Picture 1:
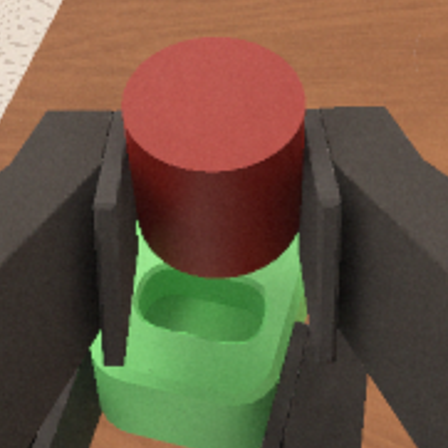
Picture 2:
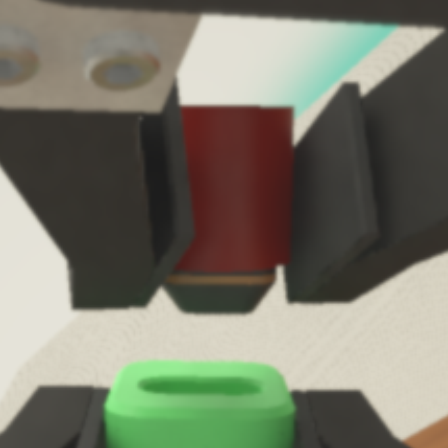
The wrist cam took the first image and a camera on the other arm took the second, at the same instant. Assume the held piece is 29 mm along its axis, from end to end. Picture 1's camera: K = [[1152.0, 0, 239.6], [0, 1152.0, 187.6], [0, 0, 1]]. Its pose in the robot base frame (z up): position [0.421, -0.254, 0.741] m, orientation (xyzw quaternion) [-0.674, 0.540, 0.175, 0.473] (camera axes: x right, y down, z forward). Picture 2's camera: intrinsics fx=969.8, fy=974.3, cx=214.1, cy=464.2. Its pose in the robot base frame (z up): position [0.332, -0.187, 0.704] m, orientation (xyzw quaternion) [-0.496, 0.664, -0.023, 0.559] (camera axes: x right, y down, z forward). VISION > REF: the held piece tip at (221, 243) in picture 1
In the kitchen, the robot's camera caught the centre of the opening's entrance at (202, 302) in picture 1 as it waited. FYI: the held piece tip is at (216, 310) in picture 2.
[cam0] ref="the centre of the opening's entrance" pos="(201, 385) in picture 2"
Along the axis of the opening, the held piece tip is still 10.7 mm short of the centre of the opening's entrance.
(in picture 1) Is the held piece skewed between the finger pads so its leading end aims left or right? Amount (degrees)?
right, 1 degree
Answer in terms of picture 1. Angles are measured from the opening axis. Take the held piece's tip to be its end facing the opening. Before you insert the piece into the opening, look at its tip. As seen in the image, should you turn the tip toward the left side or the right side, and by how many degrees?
The left side, 2 degrees
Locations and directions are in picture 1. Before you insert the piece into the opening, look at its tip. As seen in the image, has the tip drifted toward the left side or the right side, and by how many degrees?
The right side, 2 degrees
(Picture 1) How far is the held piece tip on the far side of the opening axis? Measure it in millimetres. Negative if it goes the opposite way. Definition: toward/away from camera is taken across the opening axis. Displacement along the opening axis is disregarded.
+2.2
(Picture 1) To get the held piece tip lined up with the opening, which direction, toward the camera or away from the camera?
toward
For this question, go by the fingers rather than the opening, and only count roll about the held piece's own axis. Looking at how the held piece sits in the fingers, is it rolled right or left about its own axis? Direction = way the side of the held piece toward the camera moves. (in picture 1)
left
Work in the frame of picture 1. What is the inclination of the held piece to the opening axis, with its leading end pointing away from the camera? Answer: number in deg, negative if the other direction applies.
+2
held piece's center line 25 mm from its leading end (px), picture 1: (214, 121)
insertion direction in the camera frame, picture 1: [-0.01, 0.64, 0.77]
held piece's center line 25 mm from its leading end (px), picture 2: (217, 132)
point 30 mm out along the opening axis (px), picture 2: (205, 174)
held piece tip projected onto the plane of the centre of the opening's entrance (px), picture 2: (215, 380)
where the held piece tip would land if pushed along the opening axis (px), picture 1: (221, 289)
